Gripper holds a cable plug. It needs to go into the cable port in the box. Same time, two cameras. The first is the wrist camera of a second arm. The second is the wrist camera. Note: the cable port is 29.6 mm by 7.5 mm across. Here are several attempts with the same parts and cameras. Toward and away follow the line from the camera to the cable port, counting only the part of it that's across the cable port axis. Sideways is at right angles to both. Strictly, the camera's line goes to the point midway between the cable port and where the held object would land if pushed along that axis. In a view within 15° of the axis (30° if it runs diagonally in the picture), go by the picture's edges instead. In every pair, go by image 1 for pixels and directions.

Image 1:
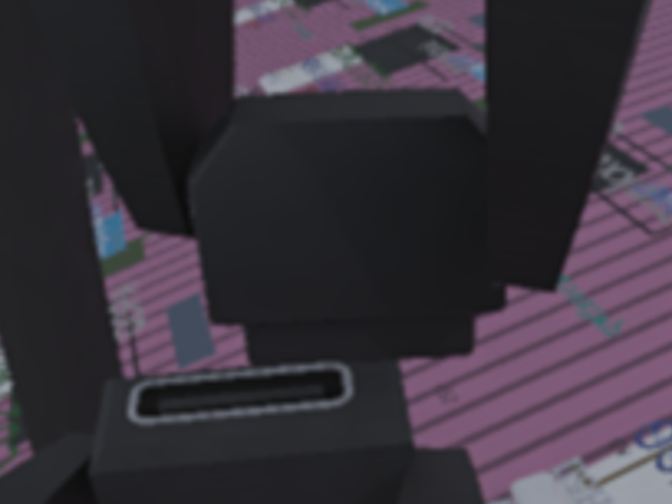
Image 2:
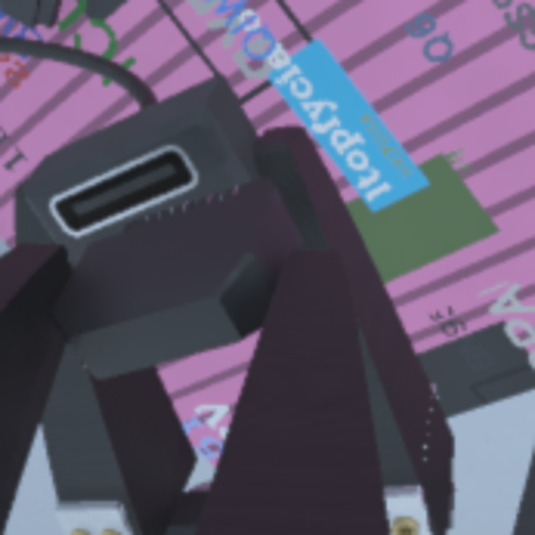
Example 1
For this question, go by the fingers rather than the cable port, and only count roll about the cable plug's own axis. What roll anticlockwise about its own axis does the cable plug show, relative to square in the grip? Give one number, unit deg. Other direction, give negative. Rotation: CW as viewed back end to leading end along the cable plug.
20
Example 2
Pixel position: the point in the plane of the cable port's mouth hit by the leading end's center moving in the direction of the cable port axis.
x=365, y=409

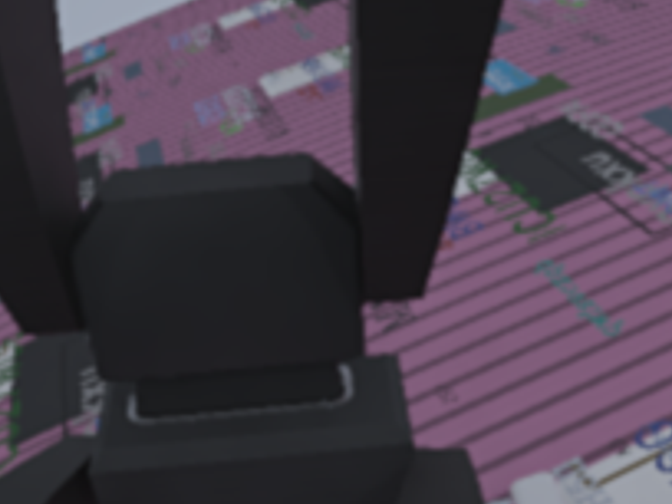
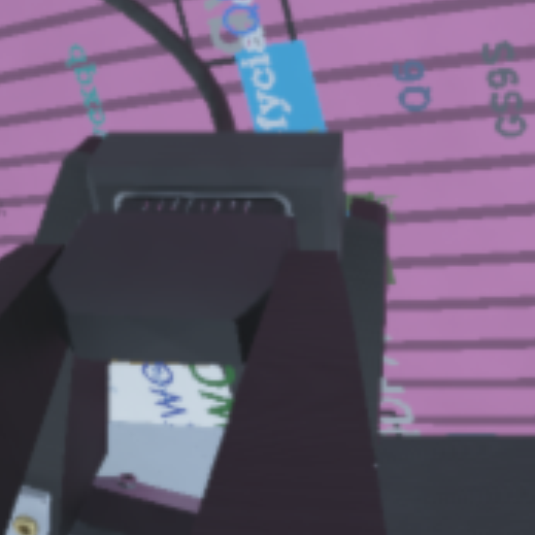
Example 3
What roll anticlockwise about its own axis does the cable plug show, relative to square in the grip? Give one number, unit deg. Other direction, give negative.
0
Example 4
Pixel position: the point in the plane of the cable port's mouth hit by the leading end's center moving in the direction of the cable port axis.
x=239, y=392

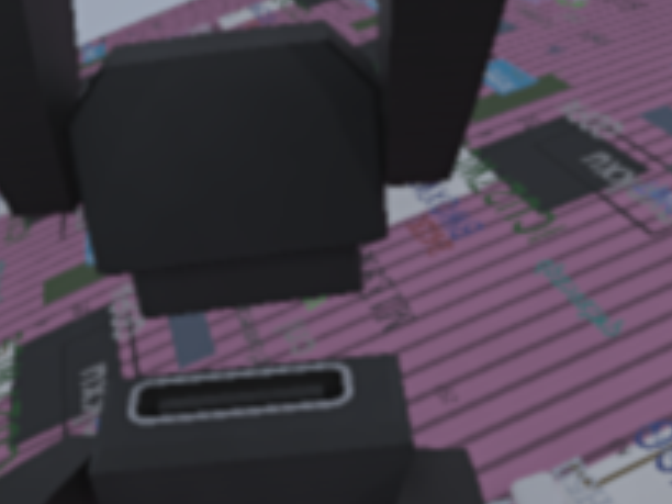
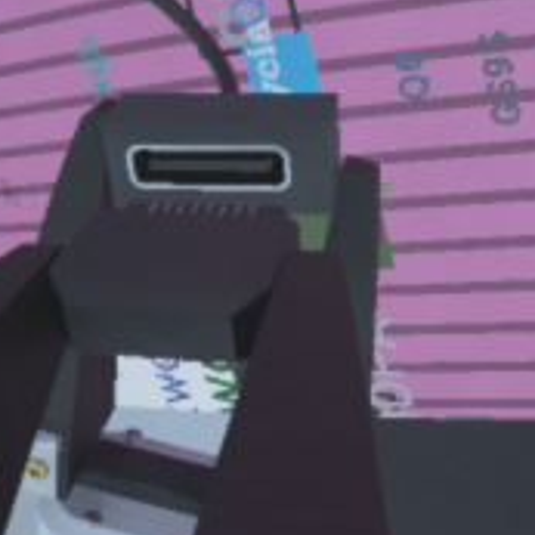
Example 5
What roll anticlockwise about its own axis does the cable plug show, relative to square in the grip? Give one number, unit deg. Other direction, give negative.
0
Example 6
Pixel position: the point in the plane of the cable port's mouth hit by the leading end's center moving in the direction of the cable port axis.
x=266, y=396

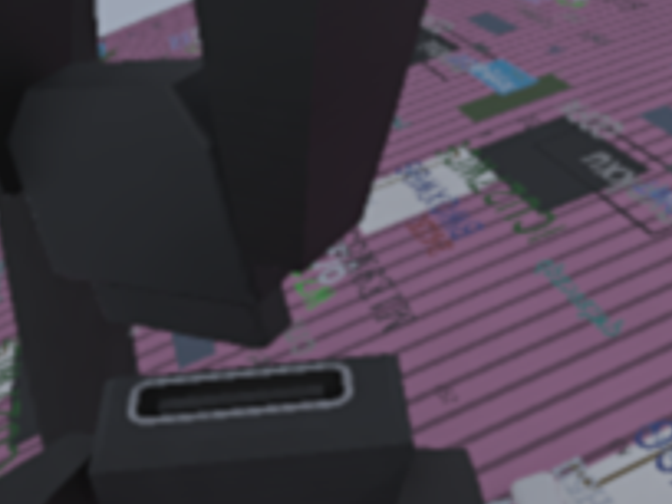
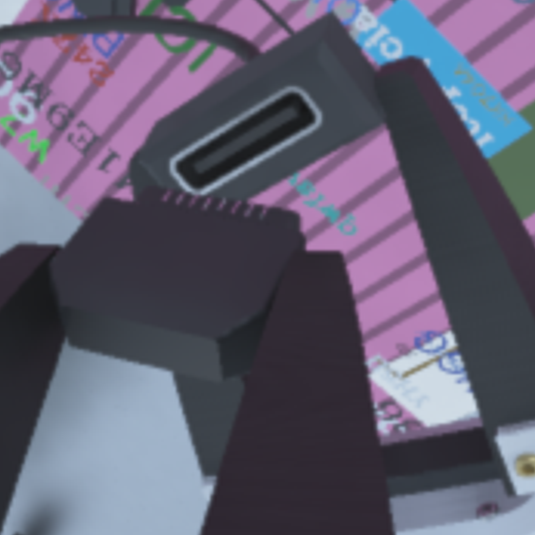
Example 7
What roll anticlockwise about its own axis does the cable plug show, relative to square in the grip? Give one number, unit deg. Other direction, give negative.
-3
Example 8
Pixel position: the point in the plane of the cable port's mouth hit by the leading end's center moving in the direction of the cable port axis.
x=211, y=412
